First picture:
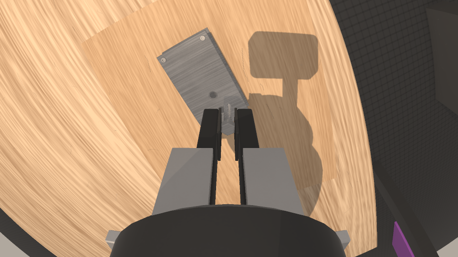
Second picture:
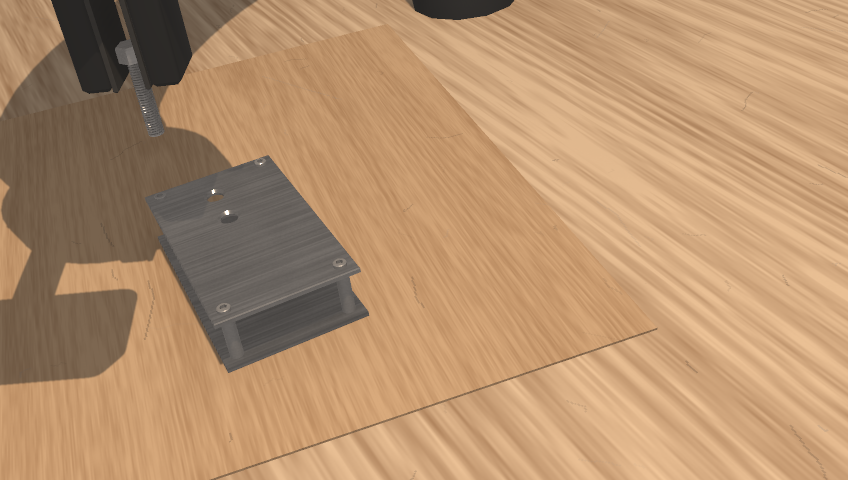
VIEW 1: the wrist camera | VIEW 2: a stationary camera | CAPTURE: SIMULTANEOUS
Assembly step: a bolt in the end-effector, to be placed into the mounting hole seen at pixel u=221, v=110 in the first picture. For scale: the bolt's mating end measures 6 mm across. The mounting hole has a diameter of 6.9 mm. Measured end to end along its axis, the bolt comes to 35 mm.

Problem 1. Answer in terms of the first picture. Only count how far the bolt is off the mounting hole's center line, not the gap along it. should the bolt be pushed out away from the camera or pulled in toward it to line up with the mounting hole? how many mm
pushed out away from the camera, 26.4 mm
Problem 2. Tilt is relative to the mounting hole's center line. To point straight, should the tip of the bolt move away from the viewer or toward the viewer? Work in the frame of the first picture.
away
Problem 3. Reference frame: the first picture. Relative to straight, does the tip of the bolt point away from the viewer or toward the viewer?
toward
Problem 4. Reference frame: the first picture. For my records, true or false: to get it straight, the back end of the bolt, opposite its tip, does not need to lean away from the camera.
True
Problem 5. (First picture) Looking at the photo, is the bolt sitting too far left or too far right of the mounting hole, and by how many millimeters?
Too far right, 5.1 mm
